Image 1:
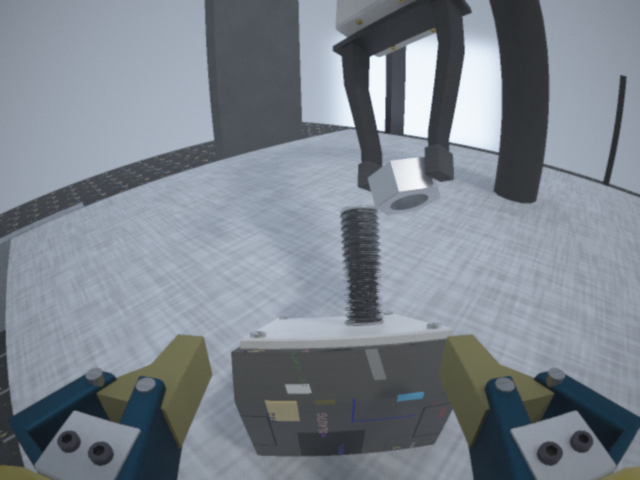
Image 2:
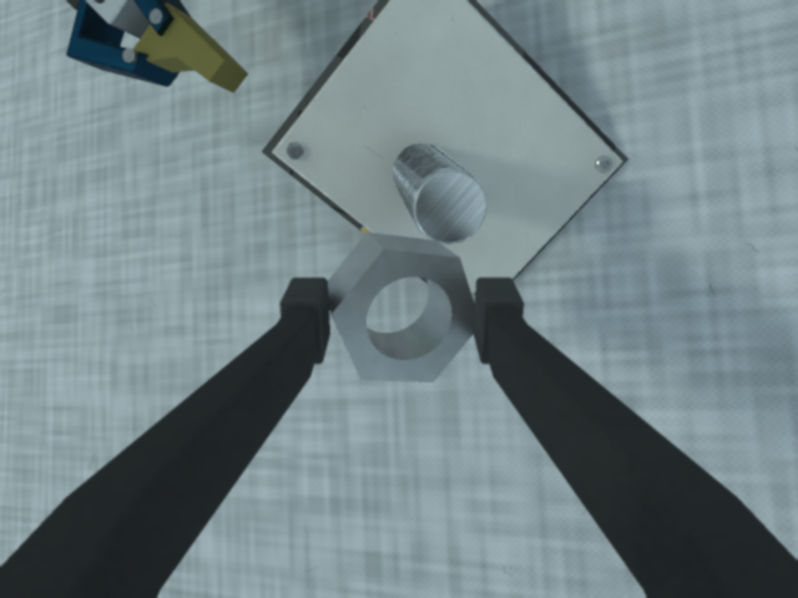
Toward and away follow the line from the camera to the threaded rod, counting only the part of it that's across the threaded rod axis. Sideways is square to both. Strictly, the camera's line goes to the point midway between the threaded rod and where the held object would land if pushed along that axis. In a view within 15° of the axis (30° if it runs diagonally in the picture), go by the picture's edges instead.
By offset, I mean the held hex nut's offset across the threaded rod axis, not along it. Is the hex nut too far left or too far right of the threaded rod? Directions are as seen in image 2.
left
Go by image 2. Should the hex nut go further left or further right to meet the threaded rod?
right
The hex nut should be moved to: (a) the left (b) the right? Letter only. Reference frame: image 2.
b
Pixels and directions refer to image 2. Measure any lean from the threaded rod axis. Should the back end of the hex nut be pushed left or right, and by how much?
Left, 10°
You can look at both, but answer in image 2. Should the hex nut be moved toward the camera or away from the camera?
toward the camera
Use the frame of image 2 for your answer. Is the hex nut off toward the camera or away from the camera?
away from the camera
